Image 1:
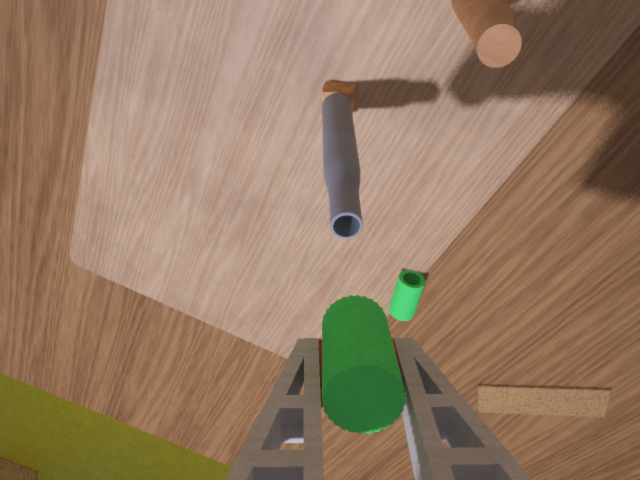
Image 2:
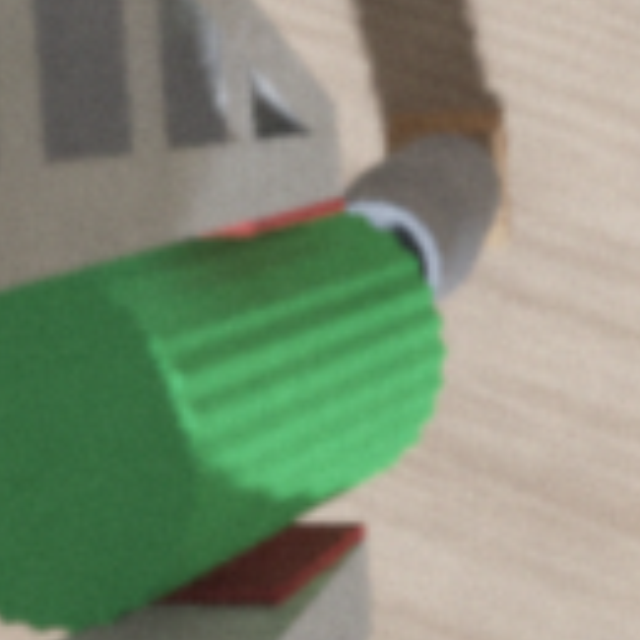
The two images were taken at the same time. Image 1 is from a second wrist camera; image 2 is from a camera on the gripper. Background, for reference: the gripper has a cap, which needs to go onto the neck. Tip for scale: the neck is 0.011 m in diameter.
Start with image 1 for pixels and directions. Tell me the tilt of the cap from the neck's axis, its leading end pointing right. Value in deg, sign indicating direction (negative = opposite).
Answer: -1
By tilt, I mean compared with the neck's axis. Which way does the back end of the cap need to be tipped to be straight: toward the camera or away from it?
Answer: The back end needs to be tipped away from the camera.
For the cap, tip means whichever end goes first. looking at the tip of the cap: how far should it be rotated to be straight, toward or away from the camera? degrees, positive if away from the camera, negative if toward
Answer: -18°
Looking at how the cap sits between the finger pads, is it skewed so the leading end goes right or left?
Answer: Right
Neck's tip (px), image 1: (346, 226)
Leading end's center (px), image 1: (354, 324)
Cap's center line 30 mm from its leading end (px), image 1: (363, 398)
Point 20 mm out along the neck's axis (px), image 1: (349, 265)
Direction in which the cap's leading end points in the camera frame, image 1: [0.00, -0.34, 0.94]
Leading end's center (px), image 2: (309, 344)
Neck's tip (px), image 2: (371, 270)
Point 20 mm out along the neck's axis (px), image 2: (344, 299)
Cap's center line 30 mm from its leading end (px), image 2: (37, 448)
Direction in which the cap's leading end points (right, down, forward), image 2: [0.44, -0.11, 0.89]
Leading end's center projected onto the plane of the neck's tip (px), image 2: (375, 271)
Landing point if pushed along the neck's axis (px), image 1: (346, 227)
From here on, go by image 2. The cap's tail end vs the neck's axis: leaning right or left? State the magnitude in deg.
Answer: Left, 17 deg
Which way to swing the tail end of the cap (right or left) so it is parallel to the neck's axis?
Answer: Right
